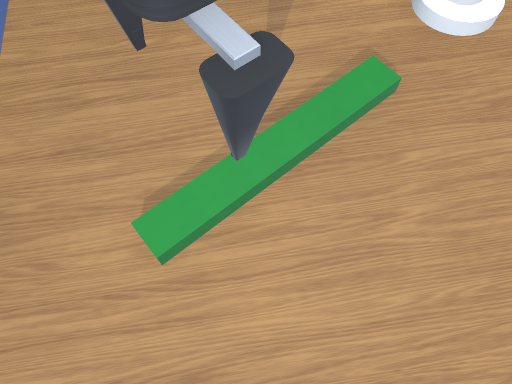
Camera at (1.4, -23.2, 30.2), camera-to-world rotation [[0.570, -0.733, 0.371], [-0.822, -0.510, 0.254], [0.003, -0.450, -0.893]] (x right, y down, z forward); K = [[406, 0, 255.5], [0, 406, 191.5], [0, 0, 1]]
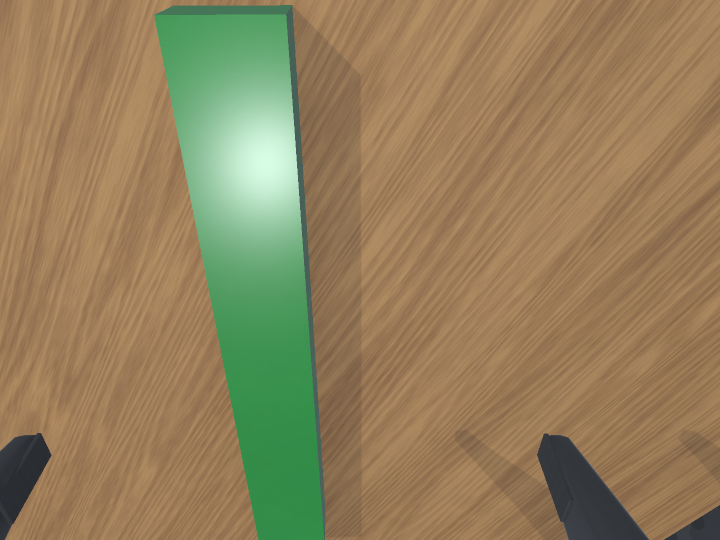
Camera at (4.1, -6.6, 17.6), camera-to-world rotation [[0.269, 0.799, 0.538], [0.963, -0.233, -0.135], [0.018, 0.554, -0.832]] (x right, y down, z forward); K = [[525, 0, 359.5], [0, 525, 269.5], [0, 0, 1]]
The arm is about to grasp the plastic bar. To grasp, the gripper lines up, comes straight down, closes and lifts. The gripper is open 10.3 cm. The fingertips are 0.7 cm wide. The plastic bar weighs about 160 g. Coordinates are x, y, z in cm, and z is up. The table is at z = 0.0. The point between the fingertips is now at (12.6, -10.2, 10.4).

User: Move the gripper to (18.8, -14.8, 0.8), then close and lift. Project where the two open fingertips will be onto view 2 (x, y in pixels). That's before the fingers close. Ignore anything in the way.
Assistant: (143, 367) and (380, 368)

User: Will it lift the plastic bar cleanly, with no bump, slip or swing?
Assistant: Yes

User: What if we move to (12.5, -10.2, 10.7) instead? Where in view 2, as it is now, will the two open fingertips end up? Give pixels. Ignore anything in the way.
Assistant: (36, 452) and (544, 452)

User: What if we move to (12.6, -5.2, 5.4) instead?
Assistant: (298, 257) and (670, 261)
